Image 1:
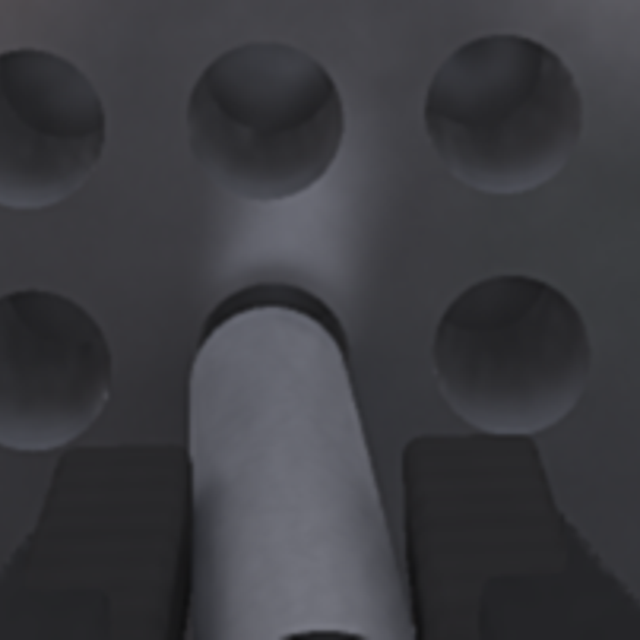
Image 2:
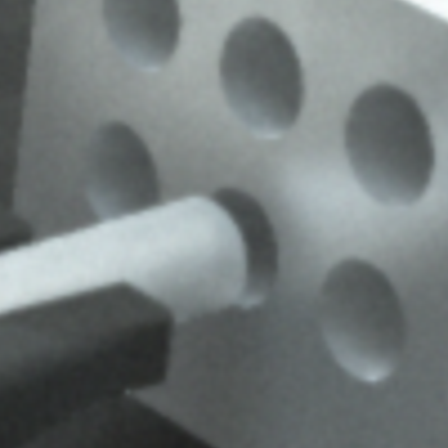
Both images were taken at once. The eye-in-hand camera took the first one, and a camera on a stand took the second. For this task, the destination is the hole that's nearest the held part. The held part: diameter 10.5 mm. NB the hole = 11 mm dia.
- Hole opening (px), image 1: [272, 362]
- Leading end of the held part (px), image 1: [268, 387]
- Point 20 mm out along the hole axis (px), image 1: [264, 517]
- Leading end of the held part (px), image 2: [204, 254]
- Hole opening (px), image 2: [237, 247]
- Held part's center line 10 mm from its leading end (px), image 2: [126, 278]
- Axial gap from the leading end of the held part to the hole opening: 0.0040 m
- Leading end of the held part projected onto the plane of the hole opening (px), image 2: [236, 245]
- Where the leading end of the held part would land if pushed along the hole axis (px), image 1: [270, 361]

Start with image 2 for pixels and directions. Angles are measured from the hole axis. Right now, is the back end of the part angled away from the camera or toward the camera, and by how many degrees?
Toward the camera, 4 degrees

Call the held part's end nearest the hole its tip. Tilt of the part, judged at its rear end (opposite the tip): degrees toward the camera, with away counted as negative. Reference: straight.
4°

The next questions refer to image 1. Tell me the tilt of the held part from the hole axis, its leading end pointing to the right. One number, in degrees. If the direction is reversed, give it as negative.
-5
